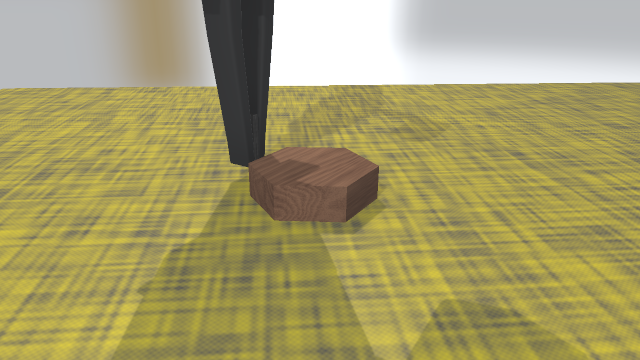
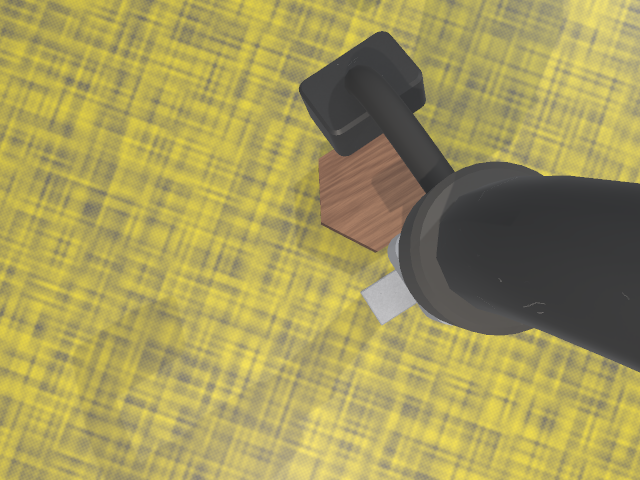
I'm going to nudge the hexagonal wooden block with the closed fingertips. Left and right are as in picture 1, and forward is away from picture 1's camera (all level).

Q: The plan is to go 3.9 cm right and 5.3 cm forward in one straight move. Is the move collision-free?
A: Yes.
